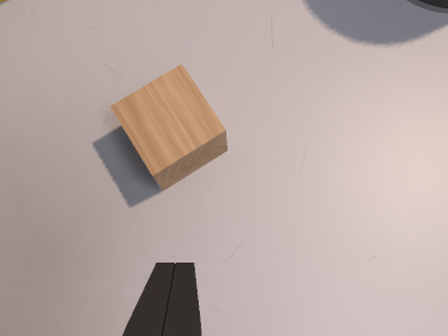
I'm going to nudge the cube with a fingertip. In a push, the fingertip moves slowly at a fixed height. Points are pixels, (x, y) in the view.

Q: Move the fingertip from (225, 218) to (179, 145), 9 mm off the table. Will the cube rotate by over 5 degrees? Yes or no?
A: No
